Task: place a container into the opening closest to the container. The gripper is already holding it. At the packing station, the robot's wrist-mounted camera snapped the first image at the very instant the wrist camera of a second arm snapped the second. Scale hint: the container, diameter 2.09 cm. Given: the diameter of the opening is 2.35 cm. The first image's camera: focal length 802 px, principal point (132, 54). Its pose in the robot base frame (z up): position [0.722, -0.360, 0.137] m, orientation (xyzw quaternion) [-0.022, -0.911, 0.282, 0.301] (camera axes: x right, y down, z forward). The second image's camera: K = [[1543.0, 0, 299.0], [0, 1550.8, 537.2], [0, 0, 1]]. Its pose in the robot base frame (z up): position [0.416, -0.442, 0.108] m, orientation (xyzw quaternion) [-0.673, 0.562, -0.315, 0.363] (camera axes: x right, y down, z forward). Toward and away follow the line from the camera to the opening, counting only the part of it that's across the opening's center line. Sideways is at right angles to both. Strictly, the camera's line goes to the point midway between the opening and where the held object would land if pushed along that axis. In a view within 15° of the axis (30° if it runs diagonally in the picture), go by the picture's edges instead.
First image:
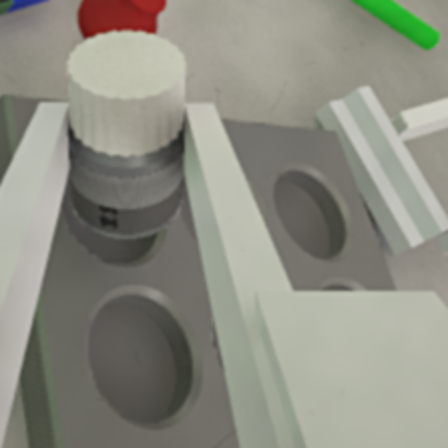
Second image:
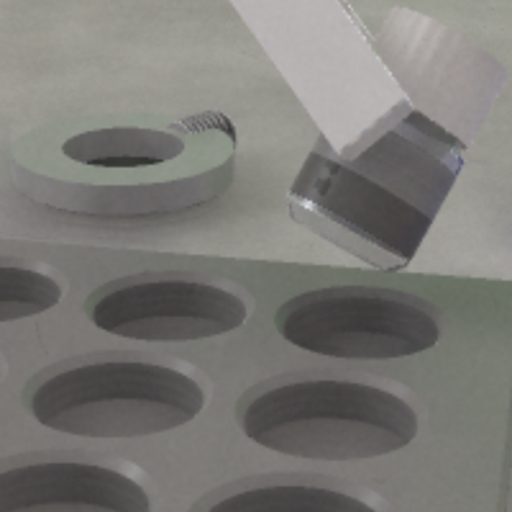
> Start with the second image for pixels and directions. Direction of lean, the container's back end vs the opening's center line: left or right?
right
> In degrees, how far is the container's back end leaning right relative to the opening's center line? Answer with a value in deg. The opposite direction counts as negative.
27
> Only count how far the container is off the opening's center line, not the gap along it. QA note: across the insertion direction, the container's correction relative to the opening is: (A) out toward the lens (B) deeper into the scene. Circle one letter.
A
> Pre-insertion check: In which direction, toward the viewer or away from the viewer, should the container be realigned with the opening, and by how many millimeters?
Toward the viewer, 5.0 mm
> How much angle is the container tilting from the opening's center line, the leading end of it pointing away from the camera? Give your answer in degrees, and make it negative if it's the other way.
-24
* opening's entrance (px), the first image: (114, 205)
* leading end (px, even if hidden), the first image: (126, 205)
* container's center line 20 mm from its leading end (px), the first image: (126, 124)
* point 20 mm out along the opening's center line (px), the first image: (169, 162)
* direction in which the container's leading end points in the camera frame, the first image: [0.00, 0.82, 0.57]
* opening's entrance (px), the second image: (361, 320)
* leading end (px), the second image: (339, 245)
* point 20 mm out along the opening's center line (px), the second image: (366, 192)
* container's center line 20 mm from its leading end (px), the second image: (405, 124)
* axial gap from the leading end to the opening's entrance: 9.9 mm
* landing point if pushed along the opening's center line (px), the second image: (337, 306)
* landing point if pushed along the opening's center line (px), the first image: (100, 225)
